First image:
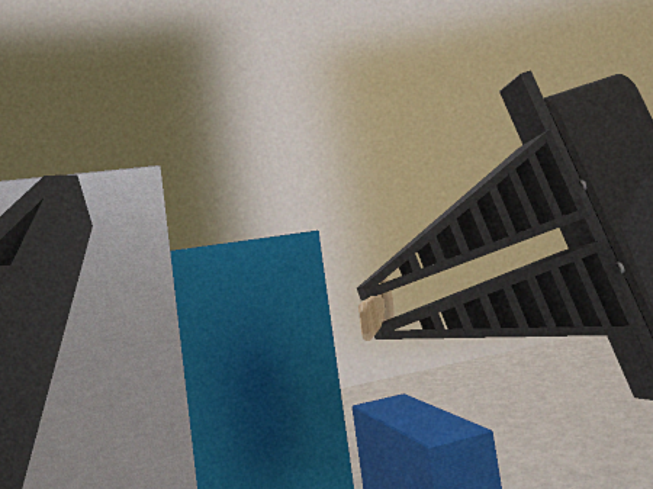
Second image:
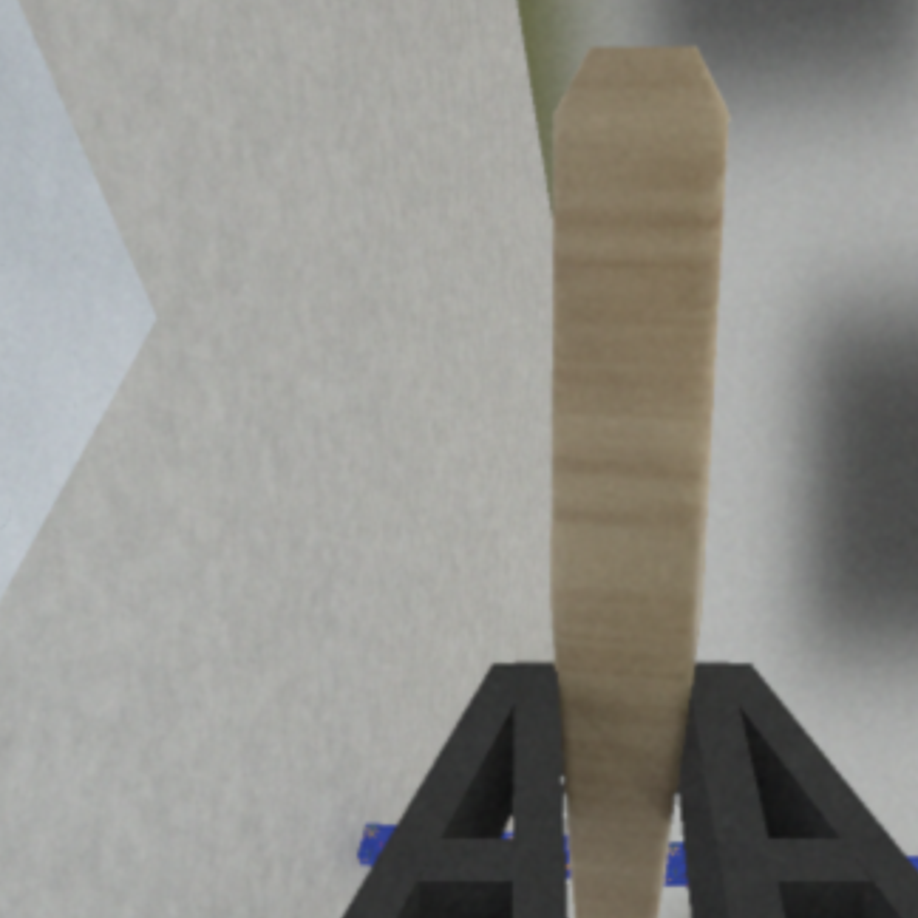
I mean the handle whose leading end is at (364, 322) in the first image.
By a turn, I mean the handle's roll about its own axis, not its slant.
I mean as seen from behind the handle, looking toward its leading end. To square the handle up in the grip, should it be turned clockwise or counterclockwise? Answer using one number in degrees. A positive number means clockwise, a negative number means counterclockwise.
13
